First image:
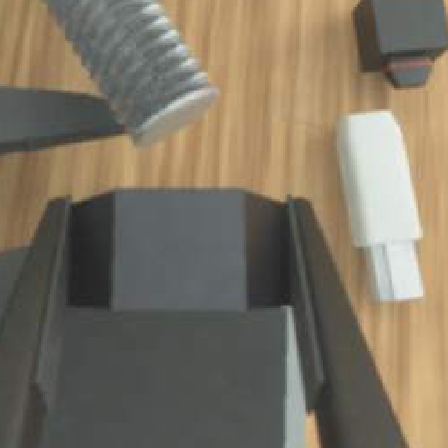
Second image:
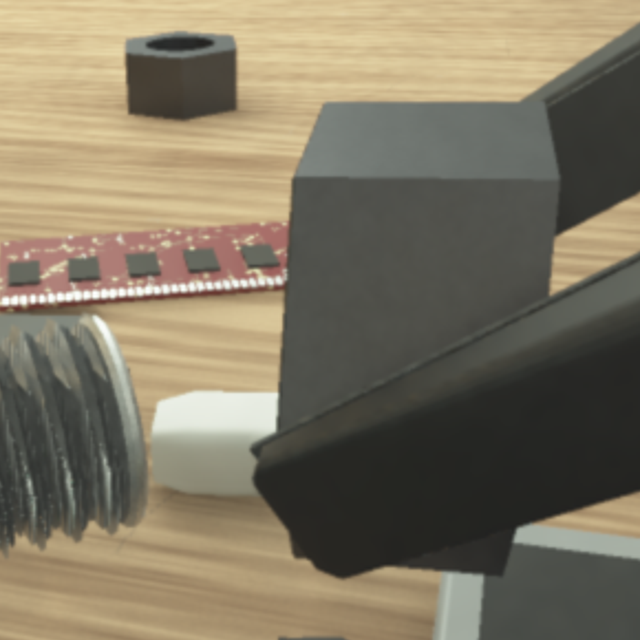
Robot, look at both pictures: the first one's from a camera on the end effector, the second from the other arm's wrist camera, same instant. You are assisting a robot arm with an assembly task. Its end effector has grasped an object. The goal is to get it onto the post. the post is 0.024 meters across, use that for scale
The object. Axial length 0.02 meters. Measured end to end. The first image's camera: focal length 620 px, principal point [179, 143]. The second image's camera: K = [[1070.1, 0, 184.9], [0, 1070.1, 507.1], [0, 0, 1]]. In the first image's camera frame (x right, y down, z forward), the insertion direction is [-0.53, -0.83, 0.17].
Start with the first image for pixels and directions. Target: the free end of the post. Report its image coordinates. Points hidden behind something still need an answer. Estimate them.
[177, 121]
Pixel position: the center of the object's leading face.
[179, 203]
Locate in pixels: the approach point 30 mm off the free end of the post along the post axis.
[249, 234]
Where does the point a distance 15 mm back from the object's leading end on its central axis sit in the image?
[179, 278]
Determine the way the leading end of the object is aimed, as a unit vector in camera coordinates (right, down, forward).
[0.00, -0.97, 0.23]
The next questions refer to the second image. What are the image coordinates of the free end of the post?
[117, 421]
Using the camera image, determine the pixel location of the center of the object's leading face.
[306, 334]
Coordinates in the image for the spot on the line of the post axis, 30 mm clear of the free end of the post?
[367, 370]
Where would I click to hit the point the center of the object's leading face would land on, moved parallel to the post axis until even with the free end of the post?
[140, 366]
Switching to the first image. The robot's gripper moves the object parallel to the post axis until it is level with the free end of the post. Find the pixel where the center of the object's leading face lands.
[135, 133]
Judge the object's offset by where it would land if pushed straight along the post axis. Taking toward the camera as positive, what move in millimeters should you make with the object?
-12.5 mm
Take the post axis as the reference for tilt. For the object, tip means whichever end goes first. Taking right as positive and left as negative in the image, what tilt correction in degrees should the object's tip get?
-32°
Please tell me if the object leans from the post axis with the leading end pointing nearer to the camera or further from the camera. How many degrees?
5° further
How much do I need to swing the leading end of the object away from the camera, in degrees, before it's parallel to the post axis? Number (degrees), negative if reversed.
-5
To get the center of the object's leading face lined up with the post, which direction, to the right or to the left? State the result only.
Right
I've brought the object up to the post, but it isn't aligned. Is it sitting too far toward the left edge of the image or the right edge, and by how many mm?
The left edge, 9.1 mm
